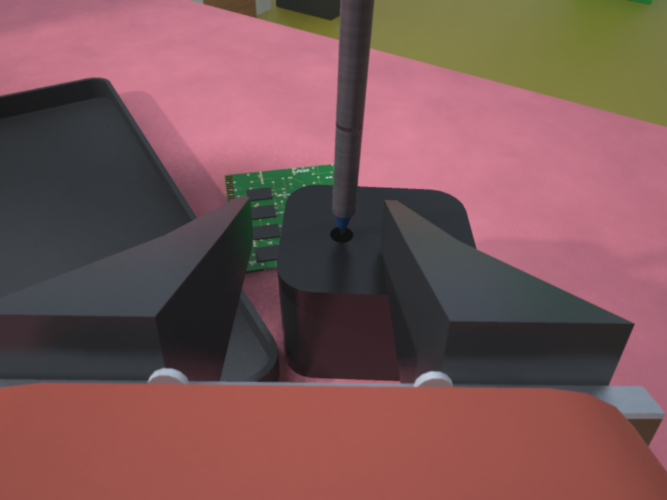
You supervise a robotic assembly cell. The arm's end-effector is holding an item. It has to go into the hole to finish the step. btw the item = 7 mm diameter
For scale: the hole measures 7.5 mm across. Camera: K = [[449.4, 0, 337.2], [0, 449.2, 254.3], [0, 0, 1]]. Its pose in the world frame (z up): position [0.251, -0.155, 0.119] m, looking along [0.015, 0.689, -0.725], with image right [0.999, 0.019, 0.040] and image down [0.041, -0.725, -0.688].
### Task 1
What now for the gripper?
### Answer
It's lined up and straight, so guide it straight in.

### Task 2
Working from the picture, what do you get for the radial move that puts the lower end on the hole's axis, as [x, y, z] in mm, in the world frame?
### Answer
[-0.2, 0.0, 0.0]

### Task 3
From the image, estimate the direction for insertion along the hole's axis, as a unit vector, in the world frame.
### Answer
[0.00, 0.00, -1.00]

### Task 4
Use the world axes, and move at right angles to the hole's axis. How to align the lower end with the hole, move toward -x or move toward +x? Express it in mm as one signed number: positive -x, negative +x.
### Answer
+0.2

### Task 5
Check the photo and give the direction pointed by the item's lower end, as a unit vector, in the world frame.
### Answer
[0.00, 0.00, -1.00]
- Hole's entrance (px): [341, 234]
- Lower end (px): [342, 234]
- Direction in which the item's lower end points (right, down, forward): [-0.04, 0.69, 0.73]

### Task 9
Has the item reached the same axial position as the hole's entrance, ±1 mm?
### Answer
Yes
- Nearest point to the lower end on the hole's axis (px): [341, 234]
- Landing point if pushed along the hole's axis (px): [342, 234]
